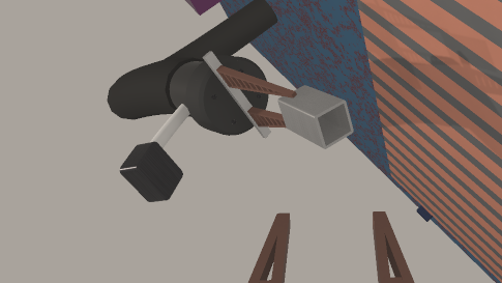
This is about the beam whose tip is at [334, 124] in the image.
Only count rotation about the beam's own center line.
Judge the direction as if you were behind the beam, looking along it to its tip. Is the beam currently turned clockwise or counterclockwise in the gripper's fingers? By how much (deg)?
counterclockwise, 16 deg
